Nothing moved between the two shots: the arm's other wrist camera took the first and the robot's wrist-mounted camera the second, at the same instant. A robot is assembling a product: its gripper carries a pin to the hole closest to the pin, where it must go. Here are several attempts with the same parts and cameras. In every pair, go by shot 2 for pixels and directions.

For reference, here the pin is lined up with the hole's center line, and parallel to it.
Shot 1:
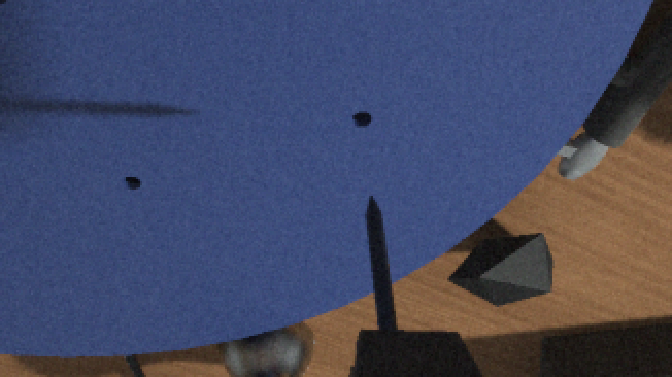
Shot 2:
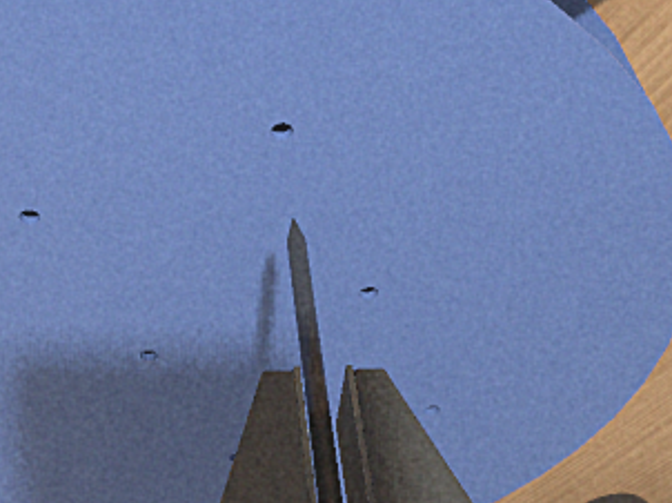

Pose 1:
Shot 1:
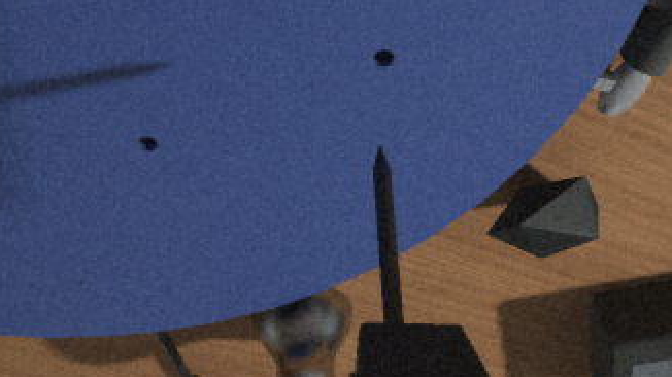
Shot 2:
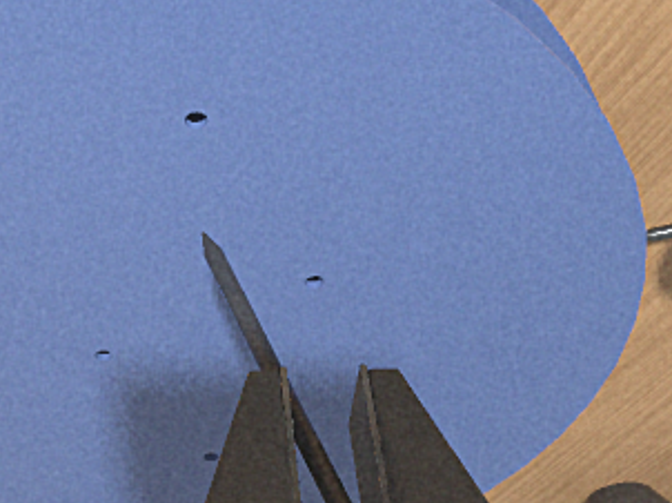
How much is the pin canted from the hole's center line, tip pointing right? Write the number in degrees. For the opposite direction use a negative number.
-19
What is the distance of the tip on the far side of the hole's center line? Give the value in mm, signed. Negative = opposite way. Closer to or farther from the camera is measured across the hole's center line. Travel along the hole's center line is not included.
+2.8

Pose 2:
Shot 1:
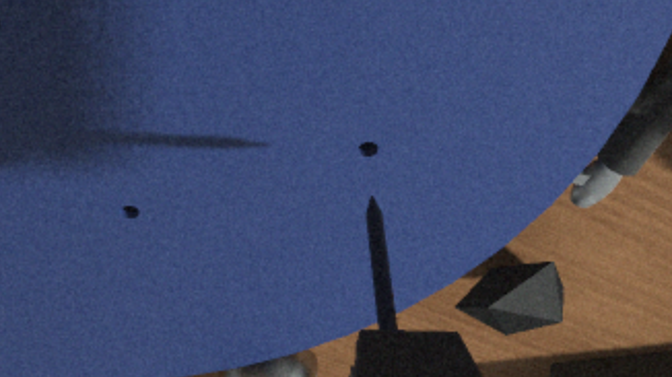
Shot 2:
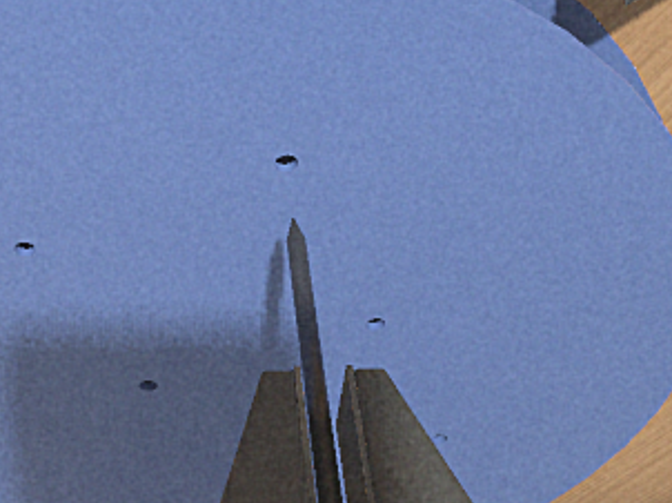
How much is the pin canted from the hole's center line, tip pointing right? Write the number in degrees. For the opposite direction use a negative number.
0
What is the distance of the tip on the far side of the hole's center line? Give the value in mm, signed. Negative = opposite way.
+0.3
